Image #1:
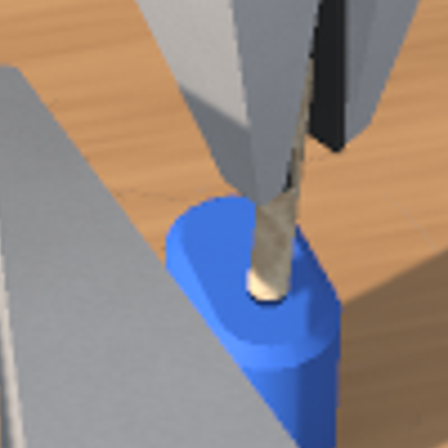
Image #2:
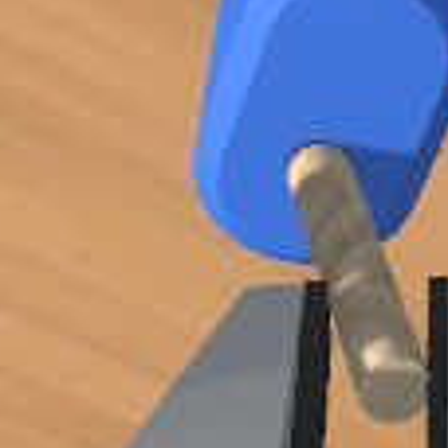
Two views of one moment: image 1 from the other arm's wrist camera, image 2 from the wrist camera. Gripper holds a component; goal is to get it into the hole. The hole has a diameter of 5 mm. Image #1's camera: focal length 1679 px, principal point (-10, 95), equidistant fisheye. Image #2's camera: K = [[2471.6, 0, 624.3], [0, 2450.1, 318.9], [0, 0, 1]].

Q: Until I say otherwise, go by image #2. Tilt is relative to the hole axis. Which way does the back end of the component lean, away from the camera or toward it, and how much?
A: Toward the camera, 5.5 degrees.
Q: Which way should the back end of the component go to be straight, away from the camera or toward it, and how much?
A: Away from the camera, 5.5 degrees.
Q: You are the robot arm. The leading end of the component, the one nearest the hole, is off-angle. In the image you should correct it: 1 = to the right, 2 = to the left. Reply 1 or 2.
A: 1
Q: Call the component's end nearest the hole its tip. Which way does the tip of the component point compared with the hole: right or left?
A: Left
